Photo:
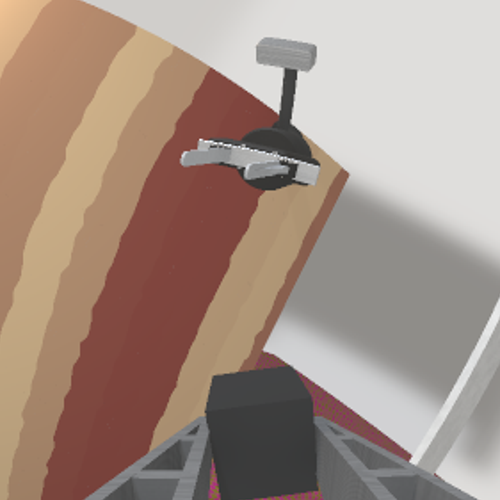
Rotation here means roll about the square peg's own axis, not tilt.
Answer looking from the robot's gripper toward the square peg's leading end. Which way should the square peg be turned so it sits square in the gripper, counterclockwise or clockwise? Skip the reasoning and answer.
Clockwise
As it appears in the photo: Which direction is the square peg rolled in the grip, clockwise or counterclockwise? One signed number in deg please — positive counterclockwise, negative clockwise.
8
